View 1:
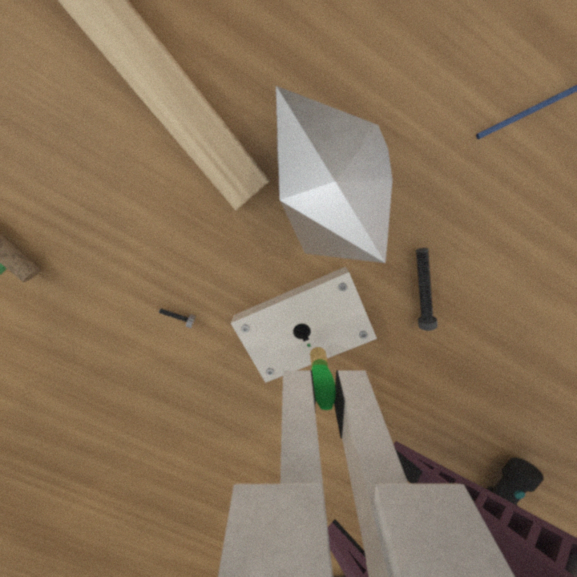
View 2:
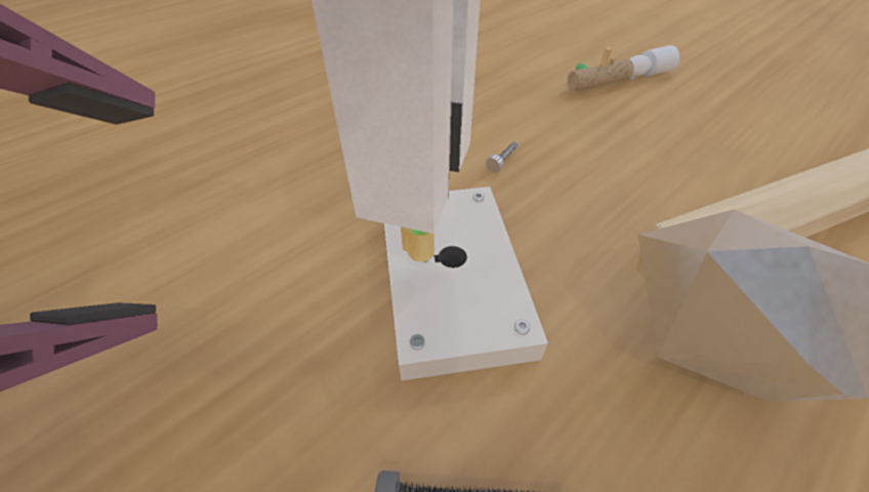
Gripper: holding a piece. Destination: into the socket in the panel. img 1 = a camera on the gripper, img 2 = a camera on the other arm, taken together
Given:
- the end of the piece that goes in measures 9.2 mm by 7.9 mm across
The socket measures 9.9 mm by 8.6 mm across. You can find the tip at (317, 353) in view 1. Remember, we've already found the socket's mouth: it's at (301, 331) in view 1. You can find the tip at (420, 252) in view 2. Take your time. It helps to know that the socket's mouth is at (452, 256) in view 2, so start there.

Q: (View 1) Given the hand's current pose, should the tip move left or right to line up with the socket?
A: left

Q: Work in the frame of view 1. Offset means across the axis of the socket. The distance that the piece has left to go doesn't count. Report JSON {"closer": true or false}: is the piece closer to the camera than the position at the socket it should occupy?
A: {"closer": false}

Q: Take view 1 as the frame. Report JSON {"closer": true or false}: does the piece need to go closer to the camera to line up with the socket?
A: {"closer": true}

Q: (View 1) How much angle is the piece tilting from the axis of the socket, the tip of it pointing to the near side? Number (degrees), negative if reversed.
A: 0

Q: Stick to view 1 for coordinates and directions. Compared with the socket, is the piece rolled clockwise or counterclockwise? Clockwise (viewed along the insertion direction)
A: clockwise
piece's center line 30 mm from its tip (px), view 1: (324, 392)
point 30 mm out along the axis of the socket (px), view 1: (304, 365)
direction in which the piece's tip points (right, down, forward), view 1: [0.00, -0.35, 0.94]
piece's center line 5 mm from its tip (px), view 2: (420, 240)
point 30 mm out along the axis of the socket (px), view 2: (456, 182)
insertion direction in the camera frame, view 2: [0.00, 0.66, 0.75]
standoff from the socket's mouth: 8 mm
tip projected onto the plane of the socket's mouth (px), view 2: (421, 269)
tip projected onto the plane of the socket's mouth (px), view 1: (316, 344)

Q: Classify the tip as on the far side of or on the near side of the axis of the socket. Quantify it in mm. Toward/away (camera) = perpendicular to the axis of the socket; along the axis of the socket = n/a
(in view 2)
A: near side, 5 mm

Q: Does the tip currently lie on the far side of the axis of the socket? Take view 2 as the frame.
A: no
